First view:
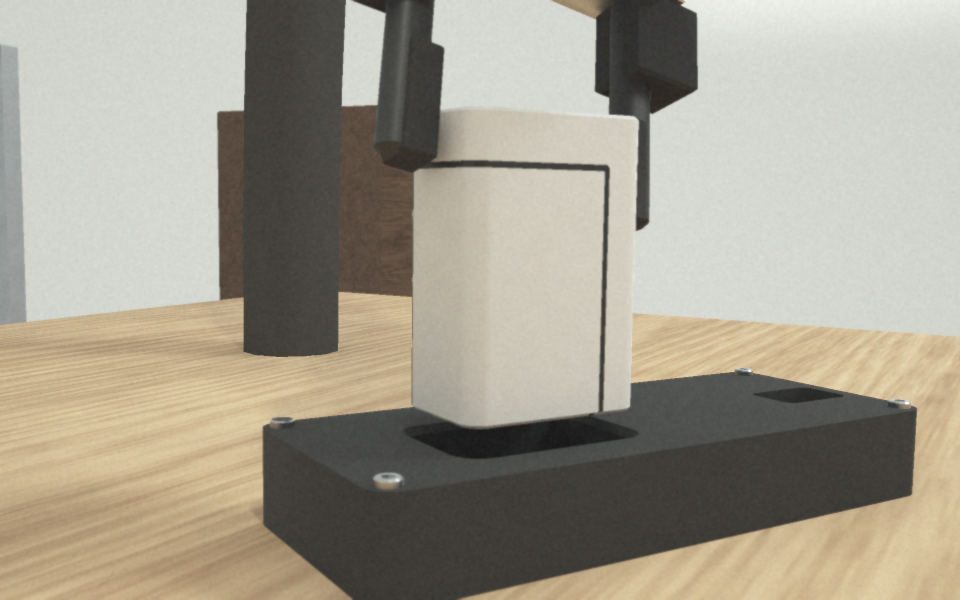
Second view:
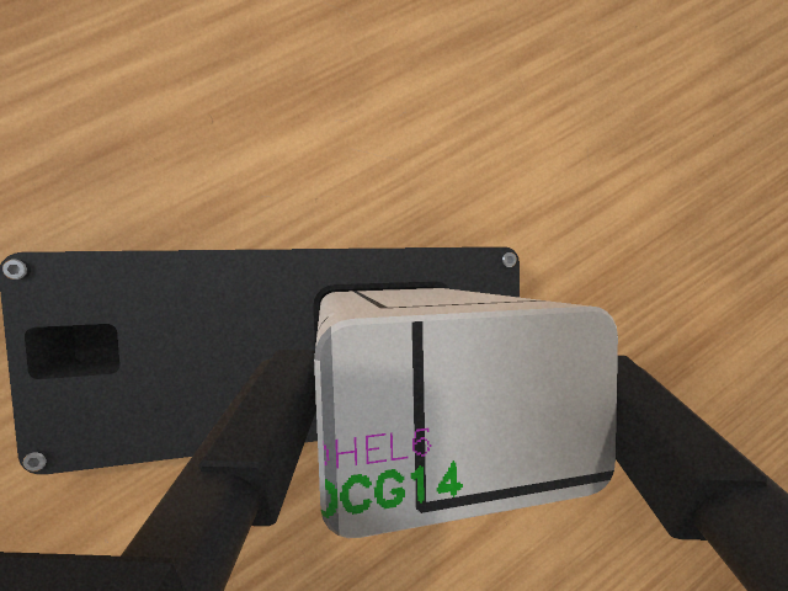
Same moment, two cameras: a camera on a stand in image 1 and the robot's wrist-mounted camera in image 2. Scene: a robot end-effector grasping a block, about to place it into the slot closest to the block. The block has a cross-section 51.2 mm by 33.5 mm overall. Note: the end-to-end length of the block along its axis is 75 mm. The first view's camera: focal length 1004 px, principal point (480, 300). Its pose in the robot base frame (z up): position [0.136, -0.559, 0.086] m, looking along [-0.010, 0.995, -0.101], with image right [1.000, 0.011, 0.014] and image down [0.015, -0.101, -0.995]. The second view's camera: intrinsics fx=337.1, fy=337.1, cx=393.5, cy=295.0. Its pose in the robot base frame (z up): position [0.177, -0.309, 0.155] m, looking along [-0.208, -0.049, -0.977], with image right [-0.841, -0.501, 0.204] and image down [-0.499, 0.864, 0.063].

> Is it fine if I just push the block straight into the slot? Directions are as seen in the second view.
Yes. It's lined up and straight, so push it straight in.
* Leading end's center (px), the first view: (520, 407)
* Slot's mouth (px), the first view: (520, 431)
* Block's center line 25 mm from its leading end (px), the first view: (522, 312)
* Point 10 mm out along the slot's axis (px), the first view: (521, 394)
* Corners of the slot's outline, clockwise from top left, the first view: (401, 429), (562, 409), (640, 434), (468, 459)
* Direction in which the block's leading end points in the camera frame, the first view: [-0.01, 0.99, 0.10]
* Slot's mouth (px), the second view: (387, 331)
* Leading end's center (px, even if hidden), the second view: (391, 334)
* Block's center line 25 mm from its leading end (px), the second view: (407, 349)
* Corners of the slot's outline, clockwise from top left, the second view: (318, 290), (449, 285), (450, 369), (321, 380)
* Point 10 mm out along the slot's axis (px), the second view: (392, 336)
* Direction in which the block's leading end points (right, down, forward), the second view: [-0.20, -0.06, 0.98]
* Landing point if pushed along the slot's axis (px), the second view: (387, 331)
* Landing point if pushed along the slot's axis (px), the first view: (520, 431)
